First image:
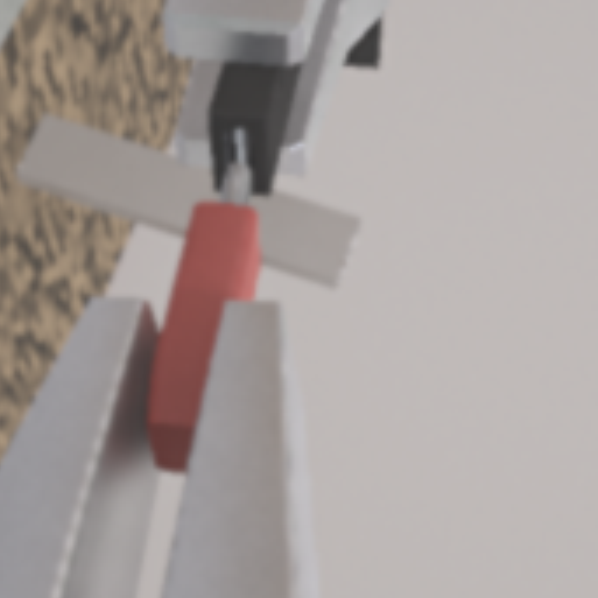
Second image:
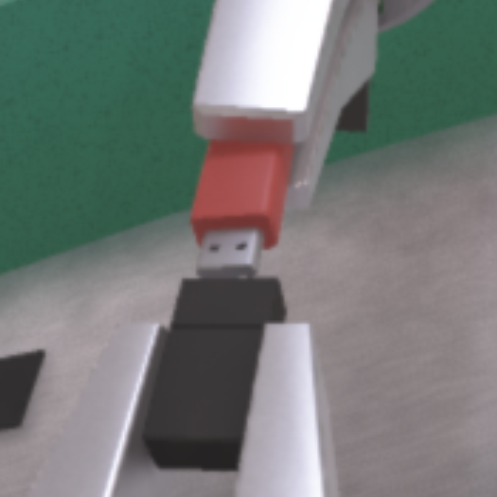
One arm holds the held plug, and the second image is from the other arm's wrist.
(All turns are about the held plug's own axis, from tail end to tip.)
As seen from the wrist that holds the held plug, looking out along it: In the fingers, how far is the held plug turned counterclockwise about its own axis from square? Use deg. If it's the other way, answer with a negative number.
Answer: -8
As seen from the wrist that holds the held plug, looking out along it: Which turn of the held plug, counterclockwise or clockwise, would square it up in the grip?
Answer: counterclockwise
